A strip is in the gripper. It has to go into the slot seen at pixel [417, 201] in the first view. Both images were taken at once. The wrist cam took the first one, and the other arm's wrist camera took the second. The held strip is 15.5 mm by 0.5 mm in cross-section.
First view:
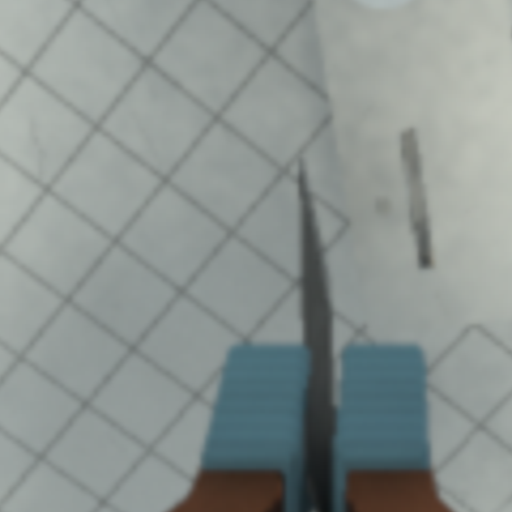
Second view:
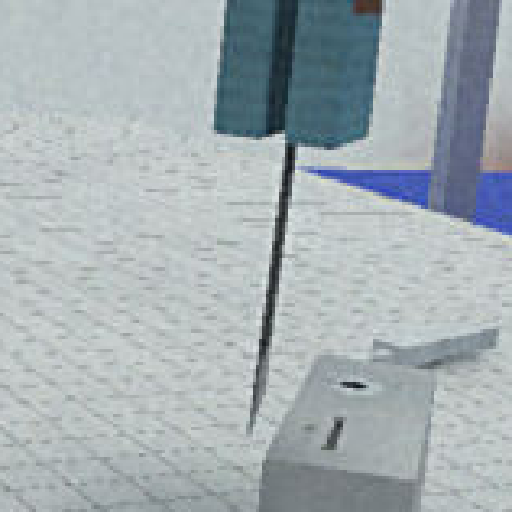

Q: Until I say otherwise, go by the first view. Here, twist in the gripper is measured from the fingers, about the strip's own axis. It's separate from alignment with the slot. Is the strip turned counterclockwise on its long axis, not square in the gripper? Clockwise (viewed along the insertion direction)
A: Yes

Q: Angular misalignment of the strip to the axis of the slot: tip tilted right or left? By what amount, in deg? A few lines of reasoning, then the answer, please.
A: Tip at (314, 219)
50 mm back along its center line: (323, 476)
If it were straight, that would be at (286, 412)
The difference has a component of 39.4 px right
At about 12.04 px/mm, that's 39.4 / 12.04 = 3.3 mm
Its tail end leans asin(3.3 / 50) = 4° that way, so its tip points left
So: Left, 4°

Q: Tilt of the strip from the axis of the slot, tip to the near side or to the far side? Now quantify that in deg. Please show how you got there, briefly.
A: Tip at (314, 219)
50 mm back along its center line: (323, 476)
If it were straight, that would be at (286, 412)
The difference has a component of 64.4 px to the far side
At about 10.72 px/mm, that's 64.4 / 10.72 = 6.0 mm
Its tail end leans asin(6.0 / 50) = 7° that way, so its tip points to the near side
So: Near side, 7°

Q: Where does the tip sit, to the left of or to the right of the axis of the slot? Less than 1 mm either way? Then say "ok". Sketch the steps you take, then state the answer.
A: Tip at (314, 219), slot at (417, 201)
Gap along the axis ≈ 1.2 mm
Pushed straight in, it lands at (315, 216)
Its miss has a component of 100.8 px left
Scale that way ≈ 8.83 px/mm
Offset = 100.8 / 8.83 = 11.4 mm
So: Left

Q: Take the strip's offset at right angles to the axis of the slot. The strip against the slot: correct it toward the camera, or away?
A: toward the camera

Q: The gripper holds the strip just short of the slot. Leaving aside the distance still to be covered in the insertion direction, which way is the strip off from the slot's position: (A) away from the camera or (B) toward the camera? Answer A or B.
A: A

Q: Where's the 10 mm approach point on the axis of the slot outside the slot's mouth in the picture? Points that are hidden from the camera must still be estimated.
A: (418, 230)

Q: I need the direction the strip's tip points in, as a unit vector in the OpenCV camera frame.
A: [-0.06, -0.51, 0.86]

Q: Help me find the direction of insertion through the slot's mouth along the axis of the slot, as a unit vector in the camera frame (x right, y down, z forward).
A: [0.00, -0.40, 0.91]

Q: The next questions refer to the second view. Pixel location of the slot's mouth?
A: (334, 432)

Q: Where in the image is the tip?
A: (256, 413)

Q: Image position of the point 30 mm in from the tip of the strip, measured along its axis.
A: (282, 216)

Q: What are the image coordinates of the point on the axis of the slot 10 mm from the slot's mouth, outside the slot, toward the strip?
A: (342, 365)

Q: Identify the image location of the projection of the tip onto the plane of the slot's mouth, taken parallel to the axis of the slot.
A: (255, 420)

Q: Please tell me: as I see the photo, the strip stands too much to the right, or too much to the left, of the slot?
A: Too much to the left
